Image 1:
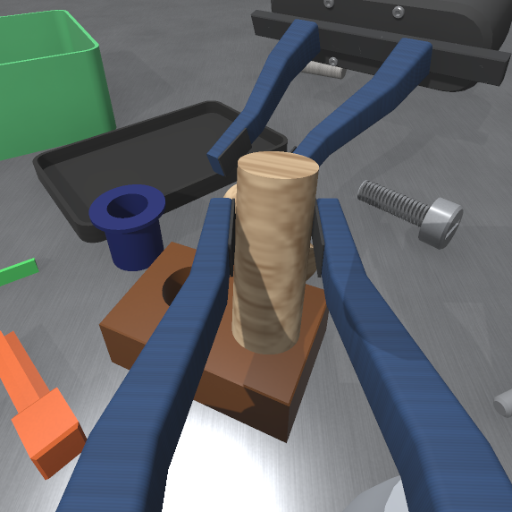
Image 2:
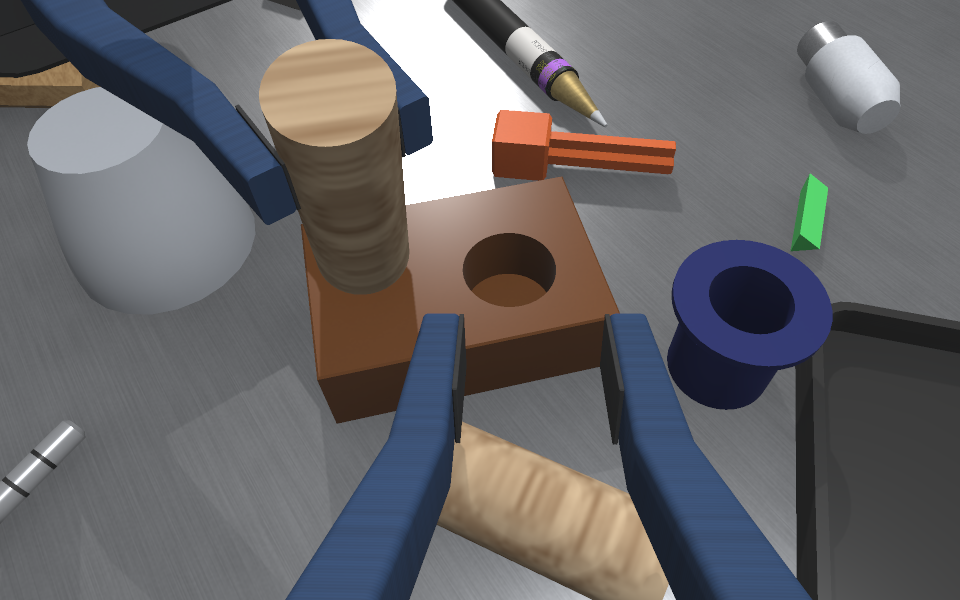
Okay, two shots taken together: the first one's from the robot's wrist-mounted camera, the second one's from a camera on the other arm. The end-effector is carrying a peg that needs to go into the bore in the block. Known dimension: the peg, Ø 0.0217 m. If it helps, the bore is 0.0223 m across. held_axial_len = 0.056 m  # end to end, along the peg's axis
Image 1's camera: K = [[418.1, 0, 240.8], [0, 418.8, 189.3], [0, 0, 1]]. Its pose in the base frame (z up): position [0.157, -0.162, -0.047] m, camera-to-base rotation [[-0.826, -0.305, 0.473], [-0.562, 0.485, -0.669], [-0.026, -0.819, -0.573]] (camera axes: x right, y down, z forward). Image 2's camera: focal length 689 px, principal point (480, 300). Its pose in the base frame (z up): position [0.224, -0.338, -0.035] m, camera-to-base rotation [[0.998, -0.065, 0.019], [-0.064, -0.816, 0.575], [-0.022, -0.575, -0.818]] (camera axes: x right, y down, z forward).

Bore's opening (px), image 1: (192, 287)
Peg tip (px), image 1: (265, 329)
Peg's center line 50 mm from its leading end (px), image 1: (276, 184)
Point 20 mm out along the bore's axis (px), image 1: (186, 247)
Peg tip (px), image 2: (362, 252)
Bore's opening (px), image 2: (509, 268)
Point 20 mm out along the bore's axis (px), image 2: (510, 211)
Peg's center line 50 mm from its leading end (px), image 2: (333, 114)
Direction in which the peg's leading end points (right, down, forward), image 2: [-0.06, 0.40, 0.91]
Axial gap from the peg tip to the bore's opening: 5.0 mm
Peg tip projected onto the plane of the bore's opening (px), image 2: (366, 265)
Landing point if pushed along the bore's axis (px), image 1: (265, 338)
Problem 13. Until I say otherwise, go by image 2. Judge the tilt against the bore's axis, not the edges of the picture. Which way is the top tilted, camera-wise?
Toward the camera.
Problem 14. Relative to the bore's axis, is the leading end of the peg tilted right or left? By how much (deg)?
Left, 3°
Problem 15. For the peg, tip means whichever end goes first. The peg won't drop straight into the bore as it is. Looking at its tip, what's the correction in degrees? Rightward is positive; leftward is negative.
+3°
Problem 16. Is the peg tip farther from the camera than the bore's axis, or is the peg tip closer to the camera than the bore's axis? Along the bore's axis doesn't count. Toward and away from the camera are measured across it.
Farther
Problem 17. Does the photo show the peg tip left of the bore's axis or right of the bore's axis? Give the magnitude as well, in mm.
Left, 33.8 mm
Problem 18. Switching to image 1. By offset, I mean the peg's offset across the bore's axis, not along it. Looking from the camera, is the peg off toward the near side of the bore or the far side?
Near side
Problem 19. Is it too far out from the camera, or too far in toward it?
Too far in toward the camera, 24.4 mm.
